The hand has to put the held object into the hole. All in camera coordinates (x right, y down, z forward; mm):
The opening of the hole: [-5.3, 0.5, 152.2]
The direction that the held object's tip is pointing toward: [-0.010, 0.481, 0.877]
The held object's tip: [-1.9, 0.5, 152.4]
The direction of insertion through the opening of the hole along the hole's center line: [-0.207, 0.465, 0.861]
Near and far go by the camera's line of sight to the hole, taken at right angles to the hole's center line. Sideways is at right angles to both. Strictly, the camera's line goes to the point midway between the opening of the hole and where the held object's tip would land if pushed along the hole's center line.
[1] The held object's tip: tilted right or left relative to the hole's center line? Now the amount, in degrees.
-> 11° right

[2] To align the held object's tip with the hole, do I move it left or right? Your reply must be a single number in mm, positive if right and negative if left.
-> -3.1

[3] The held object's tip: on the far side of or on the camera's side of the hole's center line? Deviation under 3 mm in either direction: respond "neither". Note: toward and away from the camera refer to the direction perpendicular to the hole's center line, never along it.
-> neither
